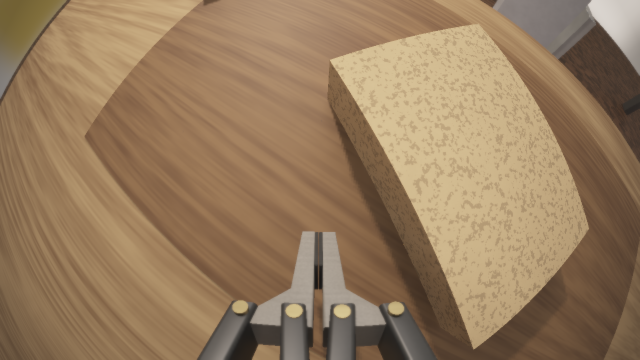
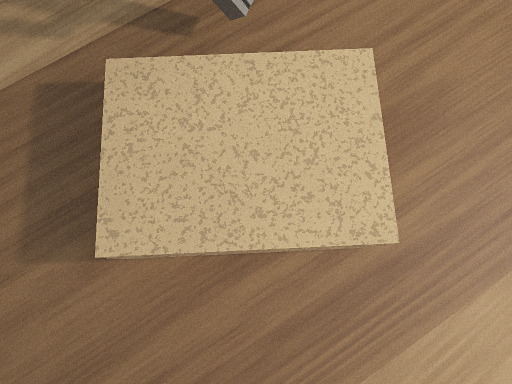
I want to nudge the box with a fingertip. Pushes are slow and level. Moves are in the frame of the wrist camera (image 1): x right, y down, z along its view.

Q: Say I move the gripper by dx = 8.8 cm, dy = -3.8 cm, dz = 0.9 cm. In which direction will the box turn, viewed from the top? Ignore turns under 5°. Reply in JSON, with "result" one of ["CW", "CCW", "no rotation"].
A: {"result": "no rotation"}
